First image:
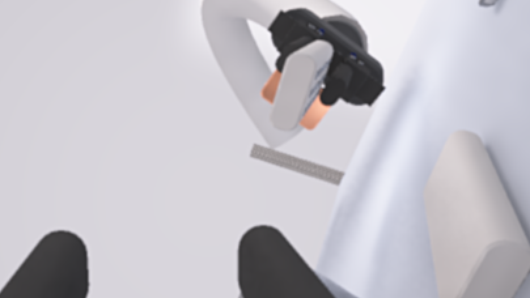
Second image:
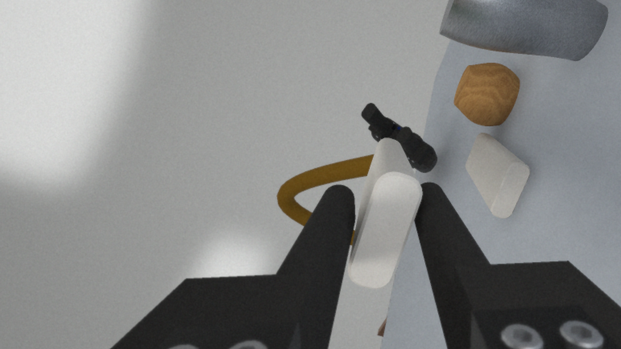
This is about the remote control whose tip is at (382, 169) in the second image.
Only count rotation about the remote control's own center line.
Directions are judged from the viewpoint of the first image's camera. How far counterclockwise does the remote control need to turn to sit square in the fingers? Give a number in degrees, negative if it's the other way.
-19
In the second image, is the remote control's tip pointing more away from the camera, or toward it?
Away
